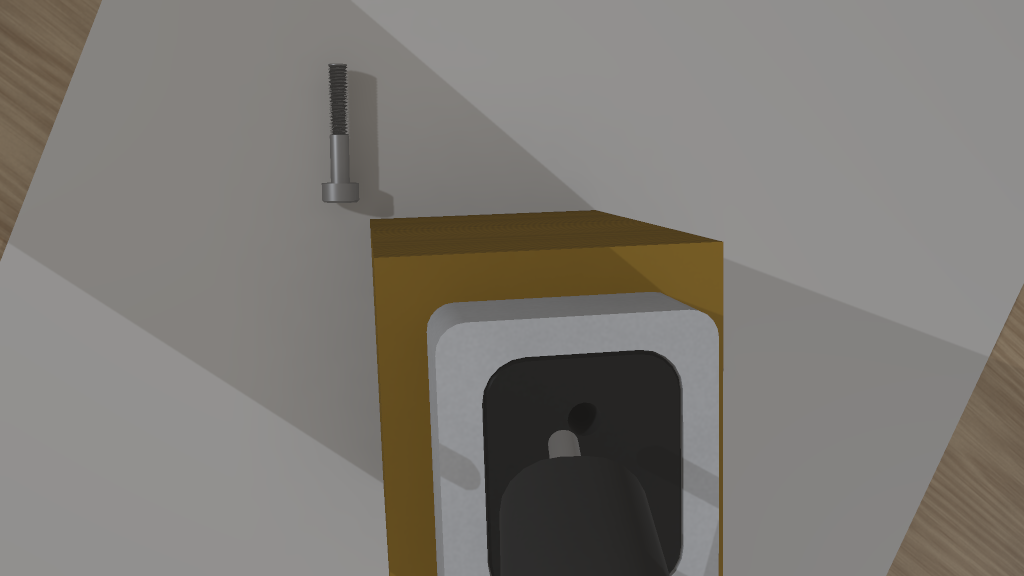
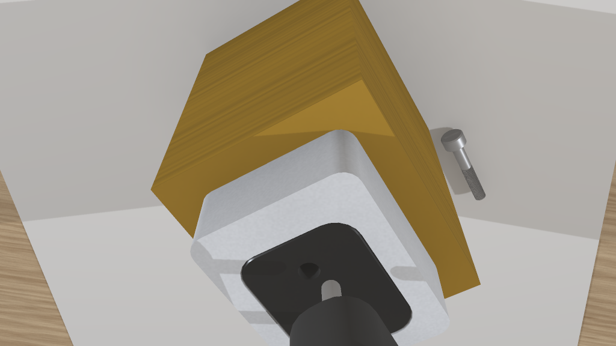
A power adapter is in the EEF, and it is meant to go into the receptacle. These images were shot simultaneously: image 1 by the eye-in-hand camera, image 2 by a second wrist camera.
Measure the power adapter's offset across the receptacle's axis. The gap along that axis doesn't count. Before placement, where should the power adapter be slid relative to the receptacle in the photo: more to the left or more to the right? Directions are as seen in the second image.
It should be slid more to the left.

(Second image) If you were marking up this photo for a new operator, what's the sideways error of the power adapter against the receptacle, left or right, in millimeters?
Right, 5.2 mm

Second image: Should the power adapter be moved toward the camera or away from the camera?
away from the camera

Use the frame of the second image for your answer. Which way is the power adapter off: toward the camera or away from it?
Toward the camera, 2.1 mm.

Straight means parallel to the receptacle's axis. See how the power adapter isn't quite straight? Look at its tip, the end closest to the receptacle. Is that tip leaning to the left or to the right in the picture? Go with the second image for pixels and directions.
Left

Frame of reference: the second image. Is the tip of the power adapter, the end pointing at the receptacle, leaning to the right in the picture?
No

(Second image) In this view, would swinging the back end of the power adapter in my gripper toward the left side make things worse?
No

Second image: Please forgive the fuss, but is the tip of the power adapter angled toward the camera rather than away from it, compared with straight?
No

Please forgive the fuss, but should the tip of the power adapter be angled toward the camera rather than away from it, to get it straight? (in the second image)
Yes

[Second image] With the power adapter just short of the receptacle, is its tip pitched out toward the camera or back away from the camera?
Back away from the camera
